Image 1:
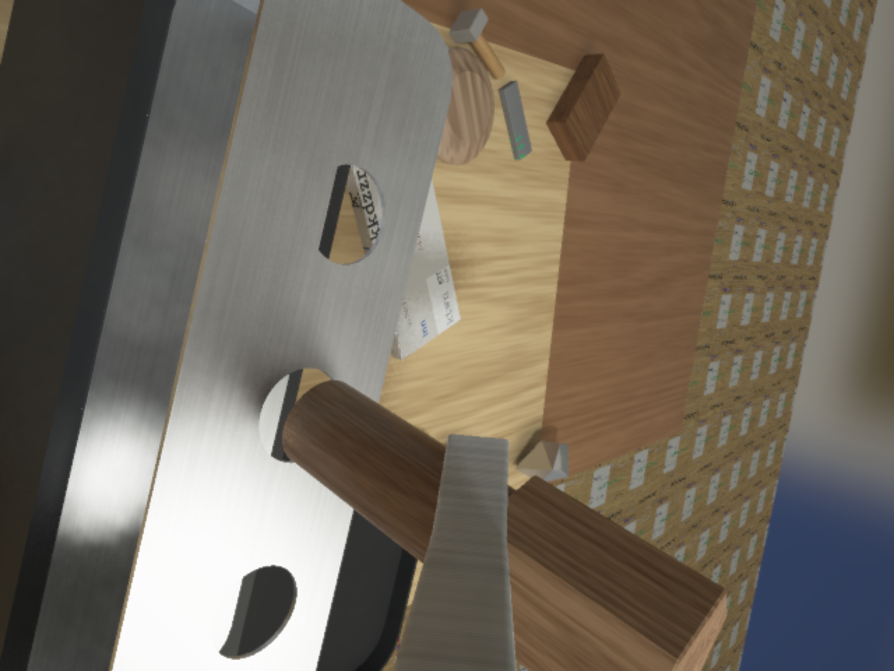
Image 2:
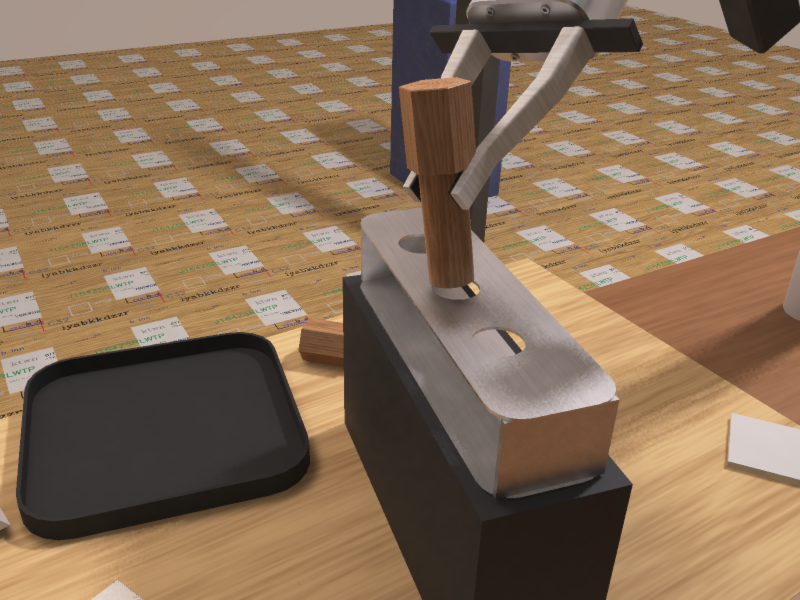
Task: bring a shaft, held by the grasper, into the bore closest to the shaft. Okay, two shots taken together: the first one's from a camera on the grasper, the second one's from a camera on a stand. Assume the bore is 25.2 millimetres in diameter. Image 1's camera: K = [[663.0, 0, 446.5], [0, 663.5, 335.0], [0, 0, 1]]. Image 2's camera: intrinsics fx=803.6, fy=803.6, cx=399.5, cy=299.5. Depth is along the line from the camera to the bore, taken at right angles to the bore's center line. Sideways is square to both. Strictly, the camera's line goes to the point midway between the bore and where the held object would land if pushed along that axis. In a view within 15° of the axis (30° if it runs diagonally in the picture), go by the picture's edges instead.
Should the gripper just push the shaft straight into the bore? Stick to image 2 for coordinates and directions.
No. Tilt the shaft's tail end 8° to the right and 7° nearer to the camera, pivoting on its leading end. Shift the shaft 2 mm to the right and 1 mm further from the camera. Then push it straight in.
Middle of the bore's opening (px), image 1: [302, 415]
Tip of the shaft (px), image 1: [320, 422]
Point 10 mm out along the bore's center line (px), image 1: [326, 427]
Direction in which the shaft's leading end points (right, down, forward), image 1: [-0.73, -0.36, 0.57]
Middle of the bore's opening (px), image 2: [455, 287]
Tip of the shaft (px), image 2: [451, 279]
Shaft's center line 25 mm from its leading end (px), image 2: [447, 233]
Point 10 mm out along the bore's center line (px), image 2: [456, 270]
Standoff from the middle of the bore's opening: 5 mm
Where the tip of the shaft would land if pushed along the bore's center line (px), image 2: [451, 287]
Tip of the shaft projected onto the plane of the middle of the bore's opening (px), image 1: [309, 416]
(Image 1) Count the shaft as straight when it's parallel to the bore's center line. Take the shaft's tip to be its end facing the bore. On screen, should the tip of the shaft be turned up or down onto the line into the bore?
down
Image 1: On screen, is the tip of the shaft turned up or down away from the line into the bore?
up
